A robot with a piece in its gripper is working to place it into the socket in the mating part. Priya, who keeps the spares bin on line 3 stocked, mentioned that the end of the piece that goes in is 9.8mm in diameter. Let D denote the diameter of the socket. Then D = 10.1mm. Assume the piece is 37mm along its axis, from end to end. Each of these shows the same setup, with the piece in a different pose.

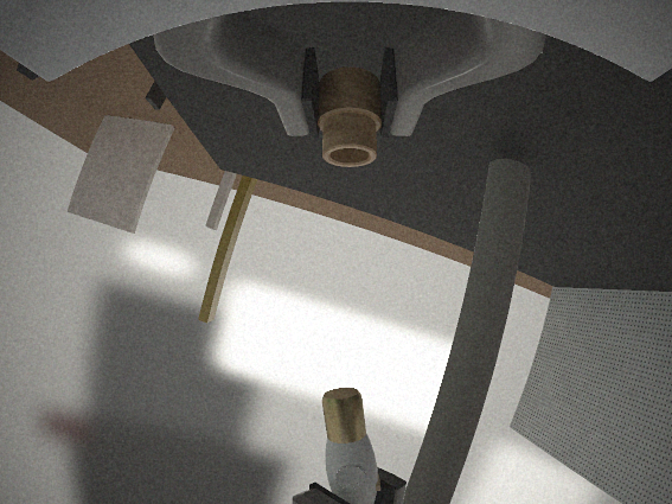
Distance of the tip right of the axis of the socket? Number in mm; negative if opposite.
-2.1
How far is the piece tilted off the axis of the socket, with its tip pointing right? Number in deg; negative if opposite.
-7
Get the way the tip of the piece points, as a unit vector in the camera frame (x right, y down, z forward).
[-0.12, -0.99, 0.02]

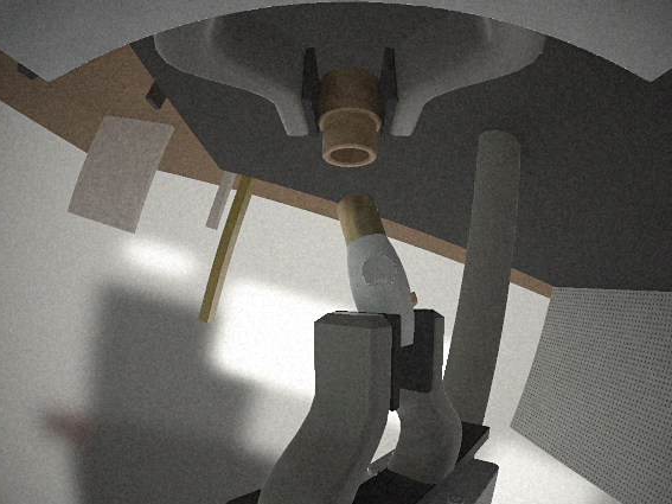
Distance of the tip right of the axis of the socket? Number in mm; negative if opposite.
1.2
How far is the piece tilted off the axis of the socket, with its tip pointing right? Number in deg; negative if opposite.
-15
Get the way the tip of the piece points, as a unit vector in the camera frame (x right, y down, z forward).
[-0.25, -0.94, 0.22]

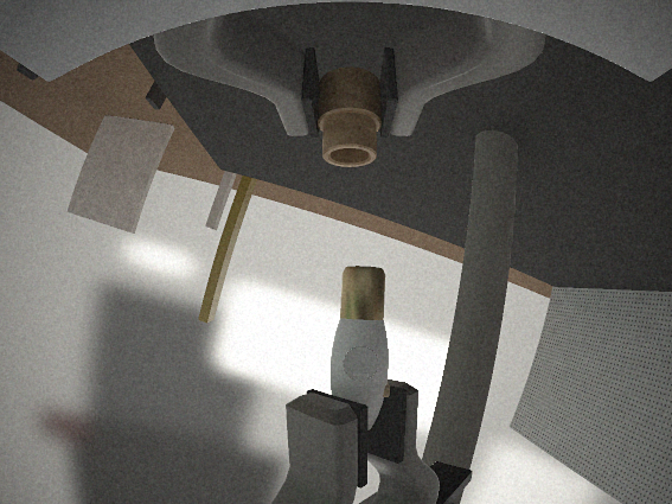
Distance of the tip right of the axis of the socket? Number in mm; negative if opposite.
3.4
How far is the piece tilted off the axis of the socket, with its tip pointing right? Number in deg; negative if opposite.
3
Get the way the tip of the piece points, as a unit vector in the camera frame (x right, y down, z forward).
[0.05, -1.00, 0.06]
